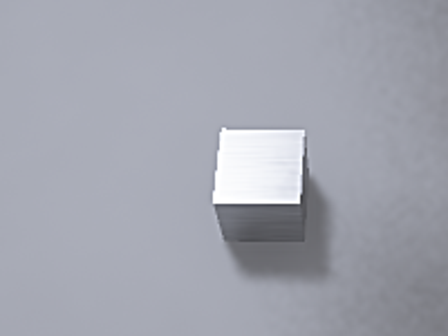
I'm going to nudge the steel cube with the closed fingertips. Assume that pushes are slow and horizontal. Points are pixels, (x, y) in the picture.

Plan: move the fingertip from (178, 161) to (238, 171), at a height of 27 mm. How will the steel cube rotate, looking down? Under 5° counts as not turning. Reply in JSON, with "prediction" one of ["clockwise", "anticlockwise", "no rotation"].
{"prediction": "no rotation"}

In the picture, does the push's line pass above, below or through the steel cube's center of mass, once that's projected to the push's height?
Through it

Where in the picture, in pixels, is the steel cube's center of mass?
(263, 186)
